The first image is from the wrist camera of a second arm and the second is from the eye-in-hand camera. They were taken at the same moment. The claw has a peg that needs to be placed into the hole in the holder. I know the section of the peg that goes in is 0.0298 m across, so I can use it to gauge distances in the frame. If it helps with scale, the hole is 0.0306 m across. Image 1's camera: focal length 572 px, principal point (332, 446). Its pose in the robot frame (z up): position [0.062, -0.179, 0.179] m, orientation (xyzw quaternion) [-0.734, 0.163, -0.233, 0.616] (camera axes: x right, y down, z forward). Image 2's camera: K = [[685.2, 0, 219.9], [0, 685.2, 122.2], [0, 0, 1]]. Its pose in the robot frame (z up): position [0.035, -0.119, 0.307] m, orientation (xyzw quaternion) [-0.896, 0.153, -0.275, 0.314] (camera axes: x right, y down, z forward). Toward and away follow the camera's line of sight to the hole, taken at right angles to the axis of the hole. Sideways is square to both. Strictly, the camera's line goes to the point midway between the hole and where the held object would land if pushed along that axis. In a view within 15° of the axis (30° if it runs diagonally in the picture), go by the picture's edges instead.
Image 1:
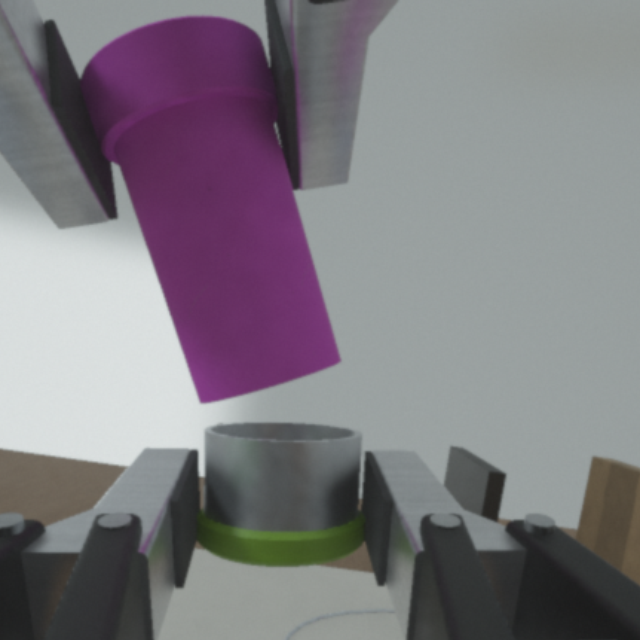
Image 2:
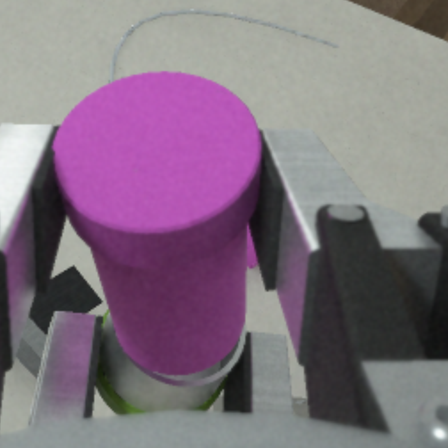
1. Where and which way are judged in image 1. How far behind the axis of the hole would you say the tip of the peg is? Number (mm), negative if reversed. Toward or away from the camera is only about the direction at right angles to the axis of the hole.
-3.7
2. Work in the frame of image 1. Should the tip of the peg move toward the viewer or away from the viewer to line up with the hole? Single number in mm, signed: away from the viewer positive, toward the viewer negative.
+3.7
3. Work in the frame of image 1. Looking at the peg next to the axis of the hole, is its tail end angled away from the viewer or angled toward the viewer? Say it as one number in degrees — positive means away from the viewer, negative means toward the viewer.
-2
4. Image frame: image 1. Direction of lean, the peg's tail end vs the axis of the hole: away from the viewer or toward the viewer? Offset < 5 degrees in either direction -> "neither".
neither
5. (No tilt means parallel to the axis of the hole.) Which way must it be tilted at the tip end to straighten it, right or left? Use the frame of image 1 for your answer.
left
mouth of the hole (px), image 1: (284, 430)
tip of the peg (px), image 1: (271, 381)
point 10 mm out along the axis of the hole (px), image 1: (285, 383)
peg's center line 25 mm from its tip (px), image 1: (232, 257)
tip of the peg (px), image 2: (179, 310)
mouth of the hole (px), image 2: (180, 318)
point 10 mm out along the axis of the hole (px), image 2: (192, 297)
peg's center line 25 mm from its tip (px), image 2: (171, 252)
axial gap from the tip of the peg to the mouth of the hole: 10.4 mm
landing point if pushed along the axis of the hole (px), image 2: (168, 331)
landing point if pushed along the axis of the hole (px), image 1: (269, 432)
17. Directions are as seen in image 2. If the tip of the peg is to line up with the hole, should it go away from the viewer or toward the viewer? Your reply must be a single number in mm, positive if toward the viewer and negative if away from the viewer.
-4.6
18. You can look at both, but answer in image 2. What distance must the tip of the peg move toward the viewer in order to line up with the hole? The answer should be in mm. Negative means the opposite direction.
-4.6
